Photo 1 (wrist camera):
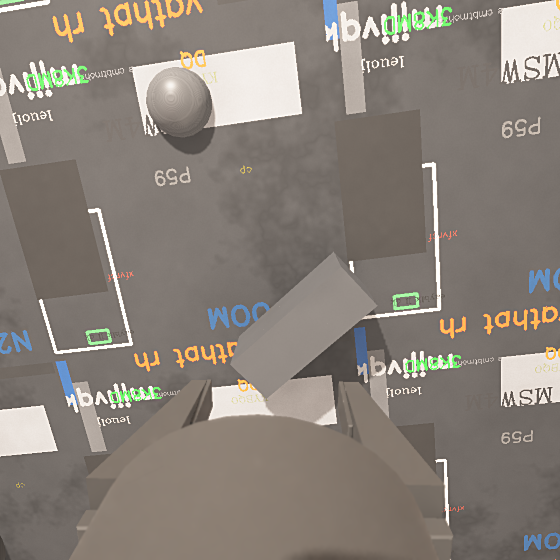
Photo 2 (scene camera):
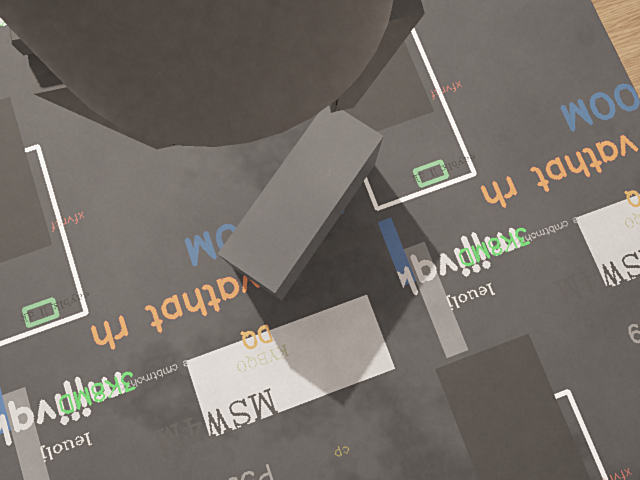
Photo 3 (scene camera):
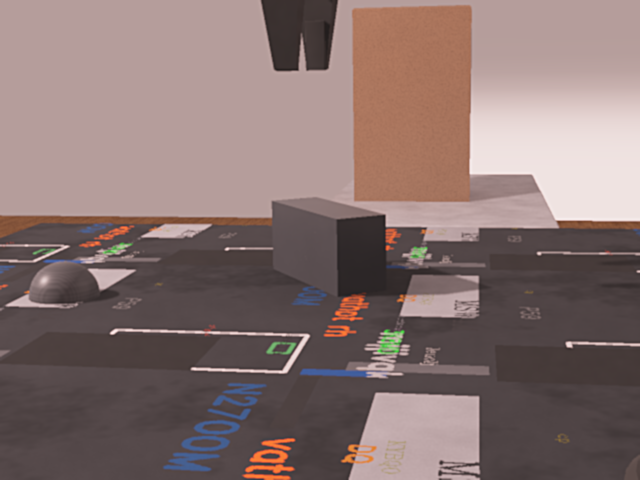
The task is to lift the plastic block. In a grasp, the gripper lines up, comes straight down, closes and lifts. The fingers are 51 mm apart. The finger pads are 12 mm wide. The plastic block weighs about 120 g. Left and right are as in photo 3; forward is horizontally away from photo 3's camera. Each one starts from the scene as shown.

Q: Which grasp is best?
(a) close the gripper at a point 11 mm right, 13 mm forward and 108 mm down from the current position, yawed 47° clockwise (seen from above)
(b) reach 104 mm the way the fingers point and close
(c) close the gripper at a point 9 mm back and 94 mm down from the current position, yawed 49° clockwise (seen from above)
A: (a)

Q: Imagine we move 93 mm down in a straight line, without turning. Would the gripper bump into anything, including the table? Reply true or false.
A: true

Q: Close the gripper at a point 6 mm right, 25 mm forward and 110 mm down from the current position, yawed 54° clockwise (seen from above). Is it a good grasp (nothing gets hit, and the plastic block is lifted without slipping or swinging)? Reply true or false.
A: true

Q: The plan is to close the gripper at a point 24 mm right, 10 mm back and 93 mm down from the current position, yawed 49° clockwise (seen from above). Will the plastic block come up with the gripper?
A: Yes.

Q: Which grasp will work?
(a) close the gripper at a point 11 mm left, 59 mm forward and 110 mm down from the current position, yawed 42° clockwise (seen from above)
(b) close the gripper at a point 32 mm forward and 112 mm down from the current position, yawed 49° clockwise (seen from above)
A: (b)

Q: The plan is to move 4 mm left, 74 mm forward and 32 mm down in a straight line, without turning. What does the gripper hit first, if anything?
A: Nothing

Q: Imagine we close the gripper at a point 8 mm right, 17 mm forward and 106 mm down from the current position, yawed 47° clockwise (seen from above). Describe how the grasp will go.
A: It's held firmly, and lifts cleanly.

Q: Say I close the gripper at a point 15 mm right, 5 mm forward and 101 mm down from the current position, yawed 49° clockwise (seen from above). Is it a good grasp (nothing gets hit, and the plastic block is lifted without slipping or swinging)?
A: Yes

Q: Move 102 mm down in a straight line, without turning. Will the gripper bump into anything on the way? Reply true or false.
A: true
